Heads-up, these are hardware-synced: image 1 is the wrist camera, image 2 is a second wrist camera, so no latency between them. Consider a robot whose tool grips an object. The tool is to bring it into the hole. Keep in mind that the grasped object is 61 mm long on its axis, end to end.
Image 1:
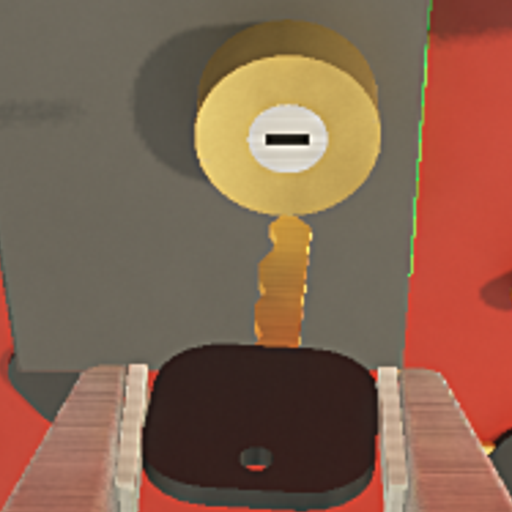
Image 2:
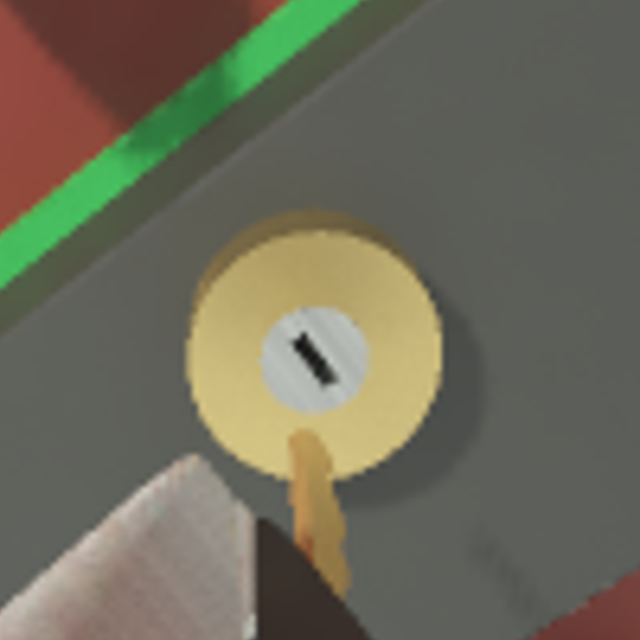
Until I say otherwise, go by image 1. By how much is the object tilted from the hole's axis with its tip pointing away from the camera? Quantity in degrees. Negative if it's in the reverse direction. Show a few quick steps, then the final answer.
If it were straight, the object would be seen about 35° from end-on
It's seen about 31° from end-on
Its rear end leans 35 - 31 = 4° toward the camera, so its tip points away from the camera
=> 4

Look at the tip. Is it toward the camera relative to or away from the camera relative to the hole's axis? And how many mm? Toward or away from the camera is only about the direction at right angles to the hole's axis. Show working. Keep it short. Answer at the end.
Image 1: tip at [288, 221], hole at [287, 139]
Image 2: tip at [313, 444], hole at [314, 360]
Let g be the gap along the axis, d the offset away from image 1's camera, and s the offset to the right in image 1
s ≈ -0.1 mm
In image 1 it looks 11.9 mm out along the axis: 0.53 g + 0.85 d = 11.9
In image 2 it looks -1.7 mm across the axis (right is positive): 0.9 d - 0.43 s = -1.7
Solving: g = 25.6 mm, d = -1.9 mm
=> 1.9 mm toward
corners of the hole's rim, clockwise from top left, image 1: [265, 133], [309, 133], [309, 144], [265, 144]
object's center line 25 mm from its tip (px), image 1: [275, 317]
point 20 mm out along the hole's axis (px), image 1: [288, 209]
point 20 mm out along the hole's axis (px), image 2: [324, 415]
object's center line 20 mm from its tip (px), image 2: [321, 534]
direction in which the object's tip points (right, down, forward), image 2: [0.02, -0.58, 0.82]
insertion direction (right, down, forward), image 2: [0.01, -0.49, 0.87]
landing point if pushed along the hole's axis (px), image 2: [301, 371]
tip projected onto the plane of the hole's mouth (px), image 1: [287, 128]

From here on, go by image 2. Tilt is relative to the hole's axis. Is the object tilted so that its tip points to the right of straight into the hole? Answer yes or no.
yes

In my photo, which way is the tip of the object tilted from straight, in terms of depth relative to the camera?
Toward the camera
